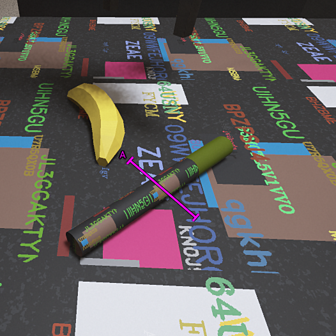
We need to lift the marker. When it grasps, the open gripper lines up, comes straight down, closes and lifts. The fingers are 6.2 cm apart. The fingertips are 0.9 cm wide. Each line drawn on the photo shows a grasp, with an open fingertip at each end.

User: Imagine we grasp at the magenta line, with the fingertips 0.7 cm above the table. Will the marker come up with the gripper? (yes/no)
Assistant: yes
